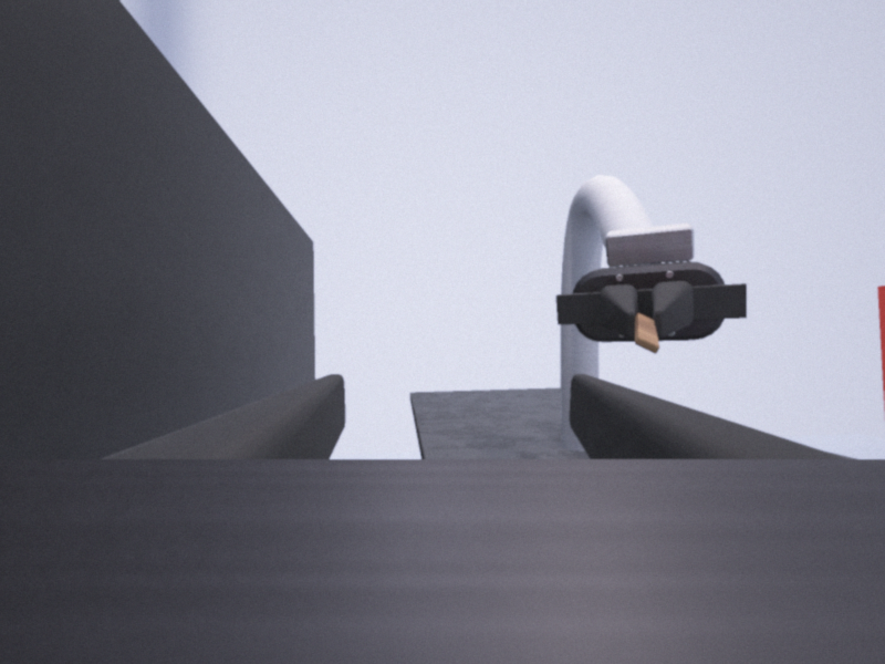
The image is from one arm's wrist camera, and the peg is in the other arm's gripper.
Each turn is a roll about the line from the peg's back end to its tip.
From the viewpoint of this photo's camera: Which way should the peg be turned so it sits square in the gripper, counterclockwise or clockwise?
Counterclockwise
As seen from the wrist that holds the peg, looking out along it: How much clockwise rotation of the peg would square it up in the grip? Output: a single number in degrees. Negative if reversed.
+29
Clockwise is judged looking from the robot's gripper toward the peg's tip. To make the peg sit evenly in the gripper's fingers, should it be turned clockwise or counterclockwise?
Clockwise
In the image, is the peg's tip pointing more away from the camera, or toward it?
Toward
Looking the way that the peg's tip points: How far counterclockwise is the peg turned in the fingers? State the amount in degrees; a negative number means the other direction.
+29
